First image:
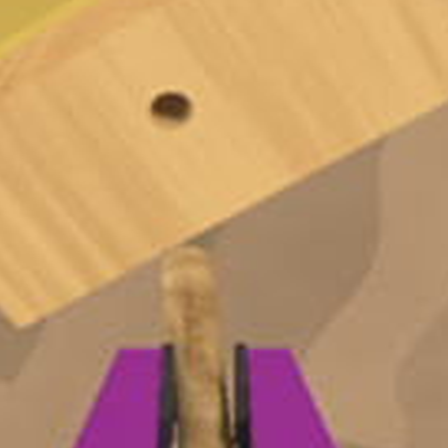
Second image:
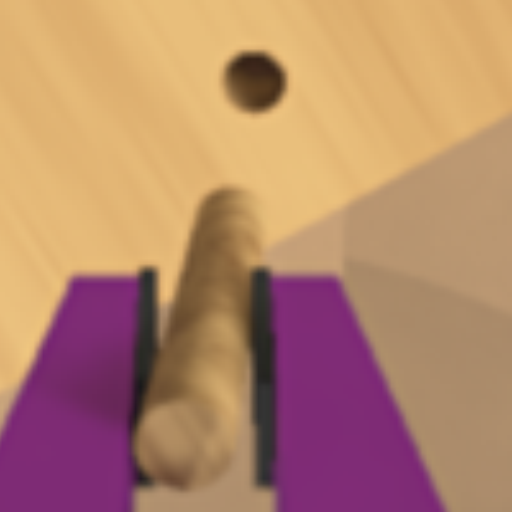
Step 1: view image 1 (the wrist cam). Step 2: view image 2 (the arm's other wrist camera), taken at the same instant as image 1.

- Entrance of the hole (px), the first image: (171, 110)
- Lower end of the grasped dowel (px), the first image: (186, 265)
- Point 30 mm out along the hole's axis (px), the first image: (182, 222)
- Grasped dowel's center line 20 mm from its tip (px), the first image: (197, 372)
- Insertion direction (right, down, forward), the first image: [-0.07, -0.60, 0.80]
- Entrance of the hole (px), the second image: (253, 82)
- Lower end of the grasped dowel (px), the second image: (231, 221)
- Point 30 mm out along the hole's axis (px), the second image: (238, 170)
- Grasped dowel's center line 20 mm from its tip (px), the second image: (214, 303)
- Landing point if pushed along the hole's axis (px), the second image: (253, 91)
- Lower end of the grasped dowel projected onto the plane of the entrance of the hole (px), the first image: (171, 105)
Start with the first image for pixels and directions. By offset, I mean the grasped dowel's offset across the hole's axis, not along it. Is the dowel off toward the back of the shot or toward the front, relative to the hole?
Toward the front
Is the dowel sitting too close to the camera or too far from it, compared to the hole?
Too close
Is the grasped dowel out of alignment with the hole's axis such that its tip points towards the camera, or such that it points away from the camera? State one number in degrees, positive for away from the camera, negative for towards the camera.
-1.4
